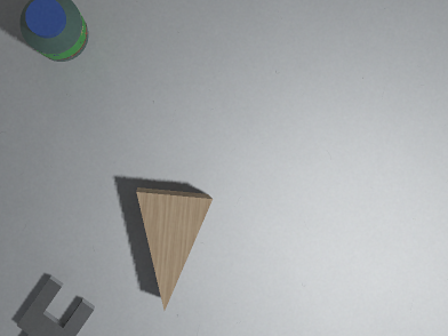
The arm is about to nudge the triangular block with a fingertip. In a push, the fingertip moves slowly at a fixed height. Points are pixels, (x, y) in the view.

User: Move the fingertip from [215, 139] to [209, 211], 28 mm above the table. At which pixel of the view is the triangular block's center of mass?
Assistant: [170, 230]

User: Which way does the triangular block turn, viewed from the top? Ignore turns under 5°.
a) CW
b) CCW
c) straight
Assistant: a
